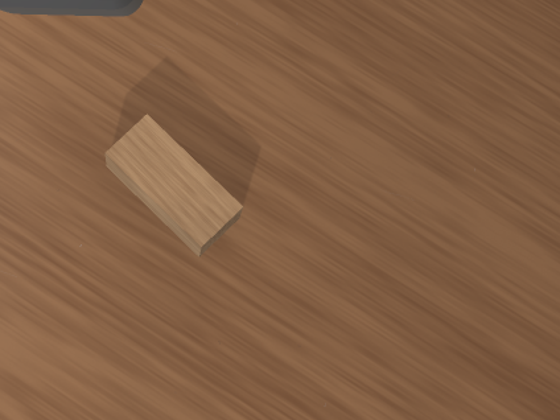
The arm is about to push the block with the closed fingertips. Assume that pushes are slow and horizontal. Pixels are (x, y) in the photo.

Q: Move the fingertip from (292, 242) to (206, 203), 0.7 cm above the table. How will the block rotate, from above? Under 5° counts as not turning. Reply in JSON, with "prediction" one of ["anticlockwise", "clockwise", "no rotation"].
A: {"prediction": "no rotation"}
